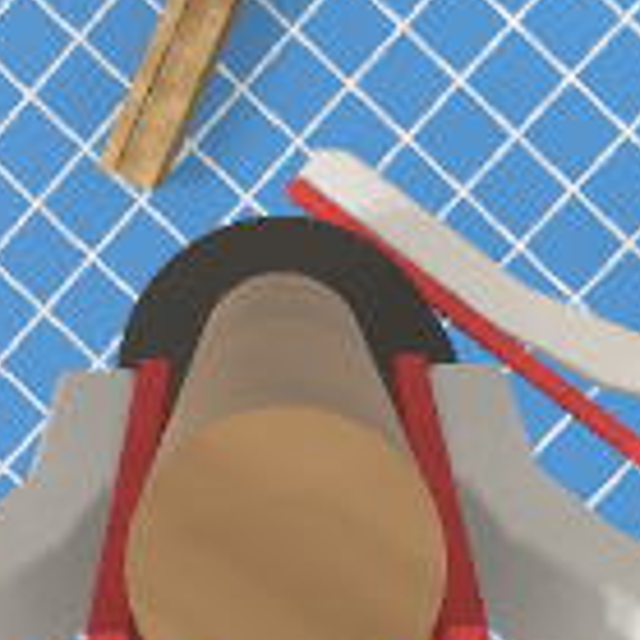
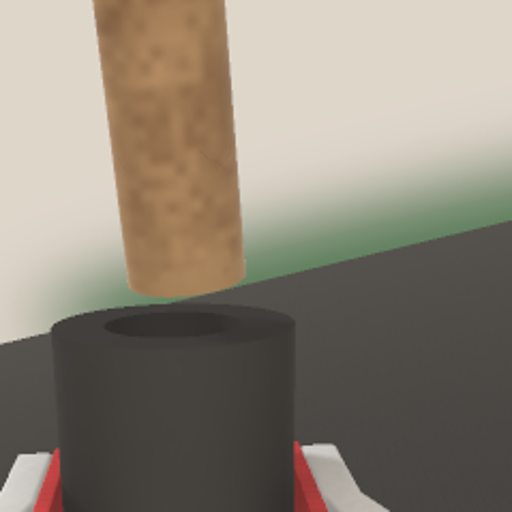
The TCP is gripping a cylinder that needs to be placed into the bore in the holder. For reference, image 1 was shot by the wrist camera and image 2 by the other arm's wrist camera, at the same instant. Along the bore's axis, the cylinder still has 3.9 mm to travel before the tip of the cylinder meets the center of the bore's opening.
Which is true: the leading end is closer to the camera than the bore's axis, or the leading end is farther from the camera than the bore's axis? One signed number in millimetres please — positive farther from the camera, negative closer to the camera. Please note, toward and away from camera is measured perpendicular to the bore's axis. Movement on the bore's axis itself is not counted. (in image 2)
0.7

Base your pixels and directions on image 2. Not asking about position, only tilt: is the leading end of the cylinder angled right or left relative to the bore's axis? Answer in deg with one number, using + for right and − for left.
4

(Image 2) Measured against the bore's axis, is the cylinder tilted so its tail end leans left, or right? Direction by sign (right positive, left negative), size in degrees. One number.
-4

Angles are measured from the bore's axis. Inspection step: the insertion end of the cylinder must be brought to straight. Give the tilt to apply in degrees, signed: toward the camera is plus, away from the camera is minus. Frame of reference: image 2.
8°

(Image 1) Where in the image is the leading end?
(282, 355)

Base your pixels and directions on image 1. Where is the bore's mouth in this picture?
(281, 381)

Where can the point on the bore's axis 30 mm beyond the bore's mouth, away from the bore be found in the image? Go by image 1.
(246, 356)

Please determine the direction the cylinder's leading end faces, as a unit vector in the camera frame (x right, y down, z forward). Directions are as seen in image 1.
[-0.04, -0.16, 0.99]

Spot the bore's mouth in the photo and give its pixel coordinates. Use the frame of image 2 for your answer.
(173, 324)

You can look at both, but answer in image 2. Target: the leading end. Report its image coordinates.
(186, 278)

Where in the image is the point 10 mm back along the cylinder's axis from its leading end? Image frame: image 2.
(175, 164)

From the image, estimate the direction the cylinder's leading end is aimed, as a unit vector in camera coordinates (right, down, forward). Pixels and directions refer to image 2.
[0.09, 0.88, 0.47]

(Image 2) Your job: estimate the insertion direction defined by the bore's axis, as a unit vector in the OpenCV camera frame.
[0.02, 0.94, 0.34]

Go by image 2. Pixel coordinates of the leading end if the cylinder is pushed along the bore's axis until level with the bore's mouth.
(188, 322)

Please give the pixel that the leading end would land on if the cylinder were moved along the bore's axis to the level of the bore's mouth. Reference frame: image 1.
(285, 358)
